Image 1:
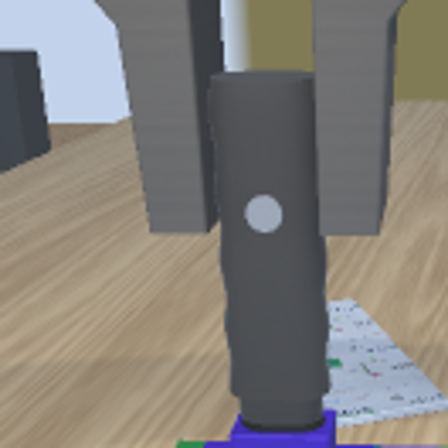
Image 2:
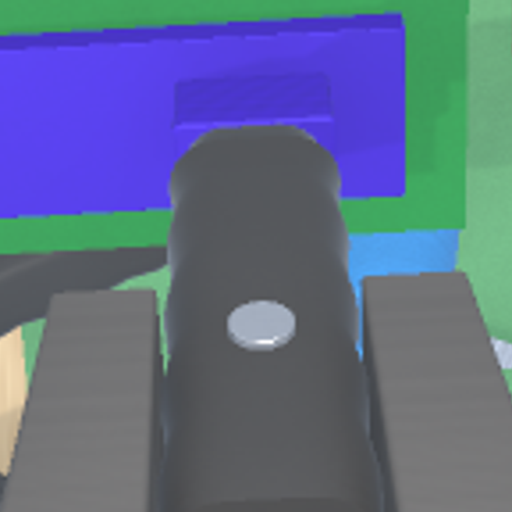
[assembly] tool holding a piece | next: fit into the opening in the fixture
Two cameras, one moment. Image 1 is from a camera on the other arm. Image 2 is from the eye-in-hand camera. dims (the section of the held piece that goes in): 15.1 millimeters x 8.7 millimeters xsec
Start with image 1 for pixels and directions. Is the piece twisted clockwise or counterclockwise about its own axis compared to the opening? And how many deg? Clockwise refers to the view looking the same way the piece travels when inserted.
0°

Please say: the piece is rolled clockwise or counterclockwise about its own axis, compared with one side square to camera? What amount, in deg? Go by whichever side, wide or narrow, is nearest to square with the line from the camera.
10° clockwise

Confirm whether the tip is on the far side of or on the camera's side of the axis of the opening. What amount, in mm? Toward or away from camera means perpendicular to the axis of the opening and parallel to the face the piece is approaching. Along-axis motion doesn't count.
3 mm to the camera's side

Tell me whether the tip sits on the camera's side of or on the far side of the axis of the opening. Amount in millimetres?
3 mm to the camera's side

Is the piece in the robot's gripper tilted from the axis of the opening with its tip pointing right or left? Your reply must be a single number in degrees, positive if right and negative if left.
0

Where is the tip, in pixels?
(281, 414)

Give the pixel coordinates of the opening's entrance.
(283, 420)

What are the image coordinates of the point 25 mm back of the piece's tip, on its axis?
(274, 281)

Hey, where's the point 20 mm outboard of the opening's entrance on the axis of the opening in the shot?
(277, 317)

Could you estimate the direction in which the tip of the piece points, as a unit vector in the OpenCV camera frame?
[0.02, 0.91, 0.41]

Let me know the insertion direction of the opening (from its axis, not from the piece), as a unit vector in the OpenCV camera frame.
[0.02, 0.91, 0.40]

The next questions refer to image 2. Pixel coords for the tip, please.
(253, 158)

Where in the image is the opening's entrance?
(256, 167)

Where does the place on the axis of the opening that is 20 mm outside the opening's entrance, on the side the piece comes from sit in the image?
(262, 271)

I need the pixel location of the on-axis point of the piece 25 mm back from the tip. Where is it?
(260, 294)

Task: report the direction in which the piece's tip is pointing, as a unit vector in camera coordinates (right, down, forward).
[-0.01, -0.44, 0.90]

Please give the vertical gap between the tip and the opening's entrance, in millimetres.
3

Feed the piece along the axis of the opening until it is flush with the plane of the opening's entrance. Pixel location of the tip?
(252, 146)

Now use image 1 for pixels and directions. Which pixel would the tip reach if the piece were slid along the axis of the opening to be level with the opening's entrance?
(282, 427)

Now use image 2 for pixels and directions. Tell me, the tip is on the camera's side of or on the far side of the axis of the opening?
camera's side

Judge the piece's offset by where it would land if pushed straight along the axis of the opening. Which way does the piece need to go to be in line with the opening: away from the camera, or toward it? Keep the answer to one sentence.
It needs to go away from the camera.
